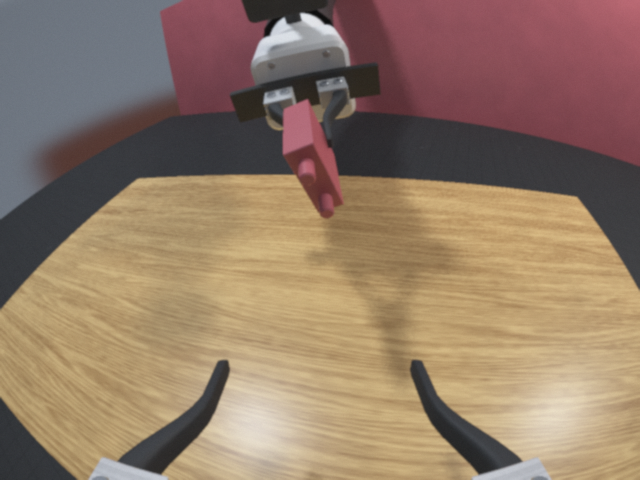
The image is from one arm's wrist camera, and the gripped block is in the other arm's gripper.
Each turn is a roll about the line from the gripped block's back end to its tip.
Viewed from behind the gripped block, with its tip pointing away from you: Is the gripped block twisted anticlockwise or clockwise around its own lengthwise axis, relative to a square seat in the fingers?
Clockwise
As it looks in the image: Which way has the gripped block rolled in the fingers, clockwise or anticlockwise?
Anticlockwise
